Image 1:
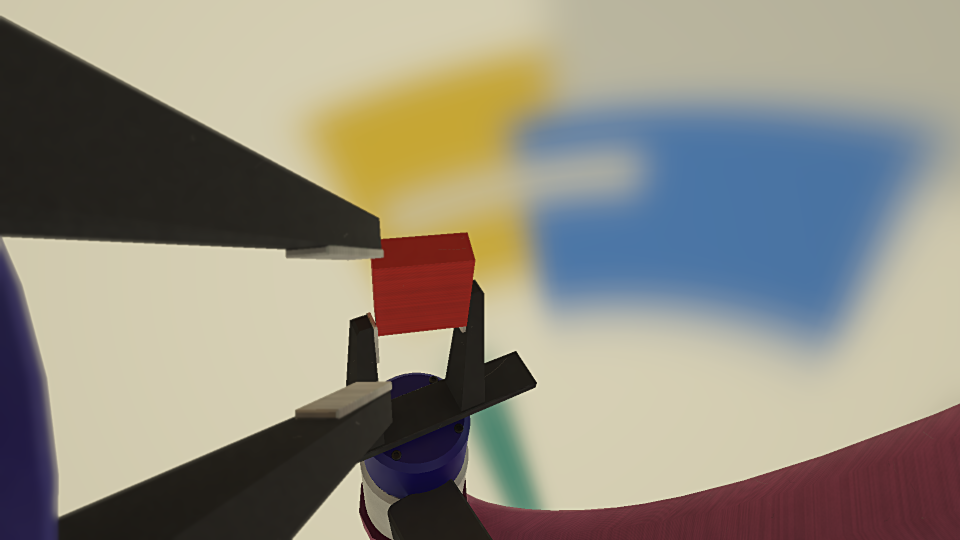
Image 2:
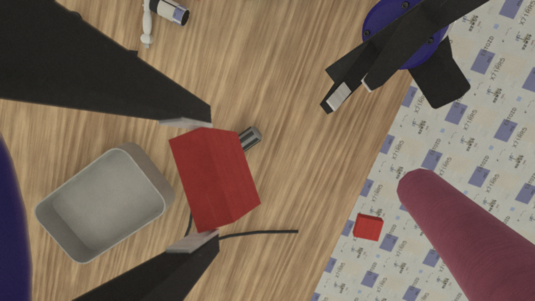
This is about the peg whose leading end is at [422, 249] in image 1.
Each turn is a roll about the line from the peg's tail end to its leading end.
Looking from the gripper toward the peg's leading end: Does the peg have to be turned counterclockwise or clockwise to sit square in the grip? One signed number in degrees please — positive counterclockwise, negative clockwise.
-15
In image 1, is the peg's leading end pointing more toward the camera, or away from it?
toward
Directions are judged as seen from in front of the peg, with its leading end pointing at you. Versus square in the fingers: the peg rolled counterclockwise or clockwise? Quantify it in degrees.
clockwise, 15°
